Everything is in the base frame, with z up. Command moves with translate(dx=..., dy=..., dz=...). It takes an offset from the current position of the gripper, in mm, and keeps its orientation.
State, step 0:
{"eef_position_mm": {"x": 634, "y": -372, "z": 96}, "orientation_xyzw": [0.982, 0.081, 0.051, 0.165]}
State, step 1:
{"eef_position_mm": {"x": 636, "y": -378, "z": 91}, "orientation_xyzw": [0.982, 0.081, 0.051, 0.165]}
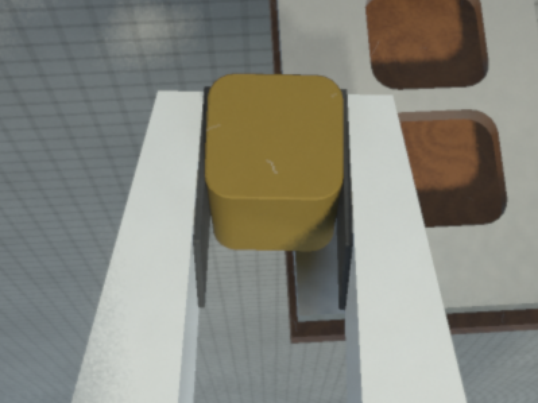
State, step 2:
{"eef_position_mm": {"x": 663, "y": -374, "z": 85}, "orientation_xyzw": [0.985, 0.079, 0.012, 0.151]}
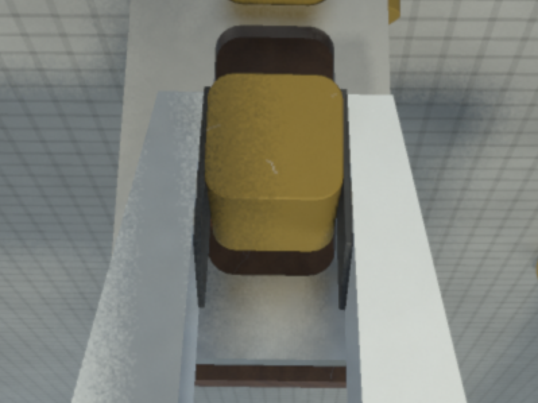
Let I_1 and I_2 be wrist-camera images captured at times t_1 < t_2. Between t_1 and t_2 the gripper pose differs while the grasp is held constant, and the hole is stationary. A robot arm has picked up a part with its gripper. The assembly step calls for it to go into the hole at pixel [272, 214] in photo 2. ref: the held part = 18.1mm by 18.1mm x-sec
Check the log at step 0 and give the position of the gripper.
{"x": 634, "y": -372, "z": 96}
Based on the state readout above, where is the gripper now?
{"x": 663, "y": -374, "z": 85}
